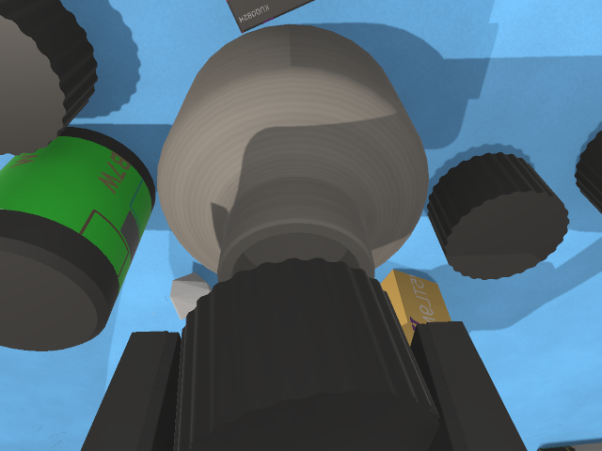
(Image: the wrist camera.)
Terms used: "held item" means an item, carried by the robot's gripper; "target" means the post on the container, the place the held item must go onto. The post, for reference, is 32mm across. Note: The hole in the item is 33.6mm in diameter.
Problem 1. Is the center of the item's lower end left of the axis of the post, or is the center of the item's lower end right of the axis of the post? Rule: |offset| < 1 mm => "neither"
Left
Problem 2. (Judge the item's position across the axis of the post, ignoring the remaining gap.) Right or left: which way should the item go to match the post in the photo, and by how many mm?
Right, 1 mm
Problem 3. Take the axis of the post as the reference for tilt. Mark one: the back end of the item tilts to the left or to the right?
right
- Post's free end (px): (296, 281)
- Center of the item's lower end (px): (289, 332)
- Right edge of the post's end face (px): (371, 279)
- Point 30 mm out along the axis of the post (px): (301, 434)
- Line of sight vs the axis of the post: 48 degrees
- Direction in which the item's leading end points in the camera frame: [-0.16, -0.63, 0.76]
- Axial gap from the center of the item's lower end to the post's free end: 12 mm
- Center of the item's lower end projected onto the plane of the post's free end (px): (289, 282)
